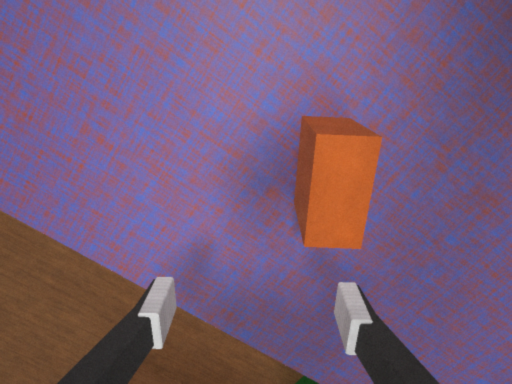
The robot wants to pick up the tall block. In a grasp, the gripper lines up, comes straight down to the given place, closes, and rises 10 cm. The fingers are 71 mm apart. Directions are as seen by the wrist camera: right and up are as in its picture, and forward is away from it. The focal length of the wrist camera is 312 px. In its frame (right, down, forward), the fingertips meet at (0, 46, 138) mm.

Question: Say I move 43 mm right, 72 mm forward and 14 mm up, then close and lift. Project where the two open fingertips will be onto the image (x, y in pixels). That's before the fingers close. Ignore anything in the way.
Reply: (266, 238) and (372, 241)

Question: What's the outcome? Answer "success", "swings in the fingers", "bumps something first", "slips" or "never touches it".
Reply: never touches it

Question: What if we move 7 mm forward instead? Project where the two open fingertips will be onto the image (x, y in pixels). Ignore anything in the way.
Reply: (179, 288) and (331, 292)

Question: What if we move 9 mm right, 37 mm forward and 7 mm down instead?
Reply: (207, 284) and (334, 288)

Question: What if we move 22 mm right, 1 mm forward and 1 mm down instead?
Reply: (225, 295) and (385, 300)

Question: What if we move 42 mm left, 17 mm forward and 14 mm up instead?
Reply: (101, 253) and (243, 257)

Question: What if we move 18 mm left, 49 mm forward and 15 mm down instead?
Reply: (166, 291) and (284, 294)

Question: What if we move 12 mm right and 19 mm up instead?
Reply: (203, 250) and (363, 255)
